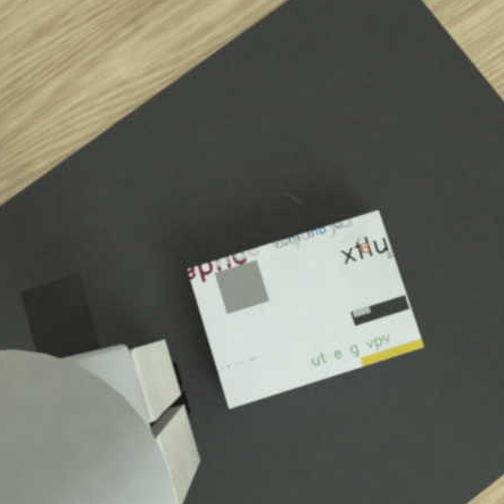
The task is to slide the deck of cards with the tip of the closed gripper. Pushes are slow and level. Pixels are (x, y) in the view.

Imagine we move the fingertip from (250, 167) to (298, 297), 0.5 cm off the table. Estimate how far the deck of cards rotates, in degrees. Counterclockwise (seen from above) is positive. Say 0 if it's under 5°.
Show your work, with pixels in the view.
In the view, it goes mostly down.
The center of mass is at (303, 308).
The push's line passes through the center of mass.
Pushing down, through the center of mass, slides it with almost no turn.
Answer: 0
